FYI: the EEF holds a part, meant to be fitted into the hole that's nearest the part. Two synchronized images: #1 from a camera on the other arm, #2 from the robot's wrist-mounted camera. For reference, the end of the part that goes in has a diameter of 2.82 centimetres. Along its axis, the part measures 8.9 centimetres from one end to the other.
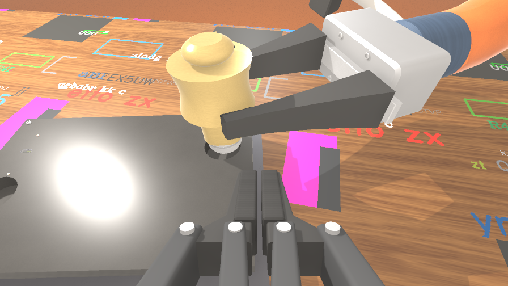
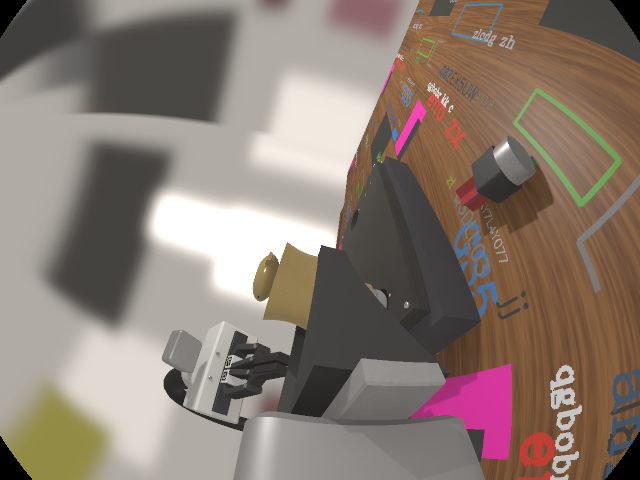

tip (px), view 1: (225, 142)
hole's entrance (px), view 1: (222, 145)
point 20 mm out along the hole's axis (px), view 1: (219, 128)
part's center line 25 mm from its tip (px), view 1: (221, 120)
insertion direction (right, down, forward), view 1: [0.02, 0.67, 0.74]
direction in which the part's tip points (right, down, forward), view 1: [0.05, 0.70, 0.71]
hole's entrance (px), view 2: (378, 308)
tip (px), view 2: (378, 309)
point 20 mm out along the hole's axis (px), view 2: (353, 303)
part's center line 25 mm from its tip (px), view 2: (346, 301)
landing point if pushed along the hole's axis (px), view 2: (379, 310)
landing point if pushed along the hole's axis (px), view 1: (225, 143)
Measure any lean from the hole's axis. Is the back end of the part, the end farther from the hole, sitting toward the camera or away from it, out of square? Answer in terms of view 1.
Away from it
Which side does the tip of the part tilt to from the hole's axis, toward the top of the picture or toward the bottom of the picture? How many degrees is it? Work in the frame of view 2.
2.8° down
